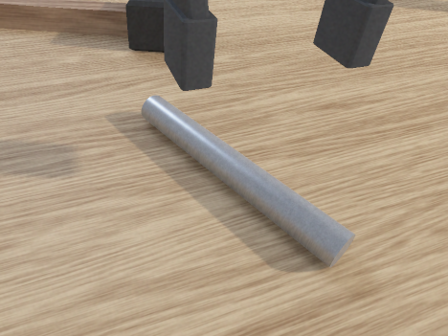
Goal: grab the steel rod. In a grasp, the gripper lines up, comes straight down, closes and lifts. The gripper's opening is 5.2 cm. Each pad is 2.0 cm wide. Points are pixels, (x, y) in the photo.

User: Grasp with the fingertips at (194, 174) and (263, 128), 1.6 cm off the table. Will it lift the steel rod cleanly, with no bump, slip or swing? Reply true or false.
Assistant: false
